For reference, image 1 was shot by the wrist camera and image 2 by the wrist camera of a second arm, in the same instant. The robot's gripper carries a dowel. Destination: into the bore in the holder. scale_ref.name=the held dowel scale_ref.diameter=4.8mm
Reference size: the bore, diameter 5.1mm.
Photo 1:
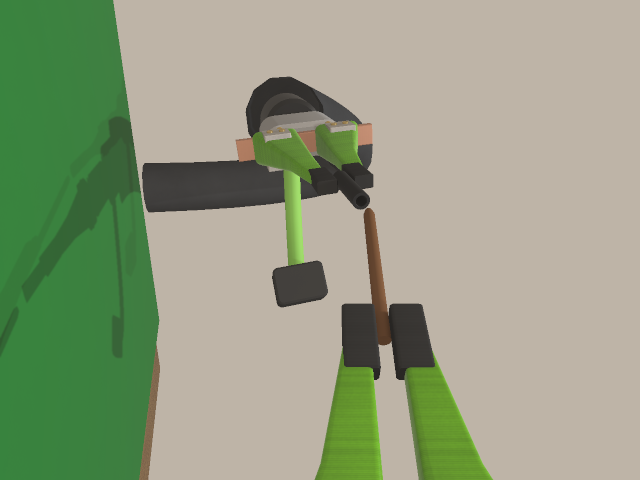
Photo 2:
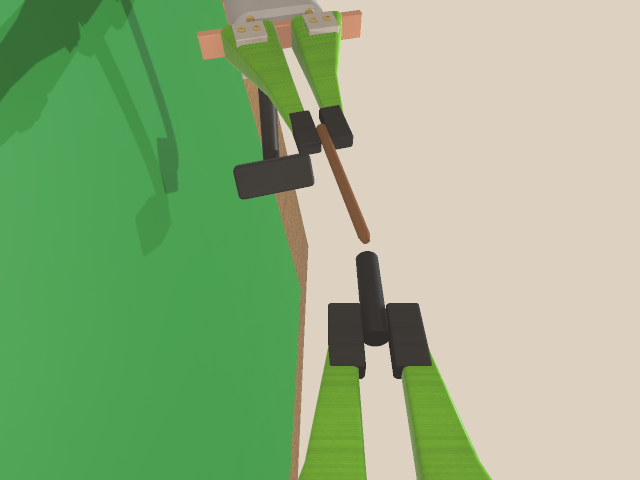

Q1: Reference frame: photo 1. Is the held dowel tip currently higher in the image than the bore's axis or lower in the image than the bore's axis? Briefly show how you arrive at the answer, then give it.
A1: Leading end at [368, 210], bore at [361, 201]
Gap along the axis ≈ 8.1 mm
Pushed straight in, it lands at [362, 203]
Its miss has a component of 2.8 px down in the image
Scale that way ≈ 2.13 px/mm
Offset = 2.8 / 2.13 = 1.3 mm
So: Lower

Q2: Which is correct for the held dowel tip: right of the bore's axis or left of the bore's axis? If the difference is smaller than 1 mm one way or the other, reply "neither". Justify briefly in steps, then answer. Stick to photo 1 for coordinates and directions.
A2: Leading end at [368, 210], bore at [361, 201]
Gap along the axis ≈ 8.1 mm
Pushed straight in, it lands at [362, 203]
Its miss has a component of 1.2 px right
Scale that way ≈ 2.16 px/mm
Offset = 1.2 / 2.16 = 0.6 mm
So: neither

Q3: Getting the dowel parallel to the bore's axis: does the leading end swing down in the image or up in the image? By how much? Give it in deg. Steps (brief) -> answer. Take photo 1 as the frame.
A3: Leading end at [368, 210]
50 mm back along its center line: [379, 300]
If it were straight, that would be at [420, 267]
The difference has a component of 33.9 px down in the image
At about 2.61 px/mm, that's 33.9 / 2.61 = 13.0 mm
Its back end leans asin(13.0 / 50) = 15° that way, so its leading end points up in the image
So: Down, 15 deg

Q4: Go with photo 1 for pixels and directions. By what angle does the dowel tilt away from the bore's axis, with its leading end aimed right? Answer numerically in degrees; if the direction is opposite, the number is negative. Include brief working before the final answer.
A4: Leading end at [368, 210]
50 mm back along its center line: [379, 300]
If it were straight, that would be at [420, 267]
The difference has a component of 34.8 px left
At about 2.87 px/mm, that's 34.8 / 2.87 = 12.1 mm
Its back end leans asin(12.1 / 50) = 14° that way, so its leading end points right
So: 14
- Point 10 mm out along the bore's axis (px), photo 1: [369, 209]
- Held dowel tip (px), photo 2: [366, 241]
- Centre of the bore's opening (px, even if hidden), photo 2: [366, 259]
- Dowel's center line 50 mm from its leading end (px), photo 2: [330, 151]
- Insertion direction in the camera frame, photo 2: [0.00, 0.66, -0.75]
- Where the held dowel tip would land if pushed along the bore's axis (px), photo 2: [368, 256]
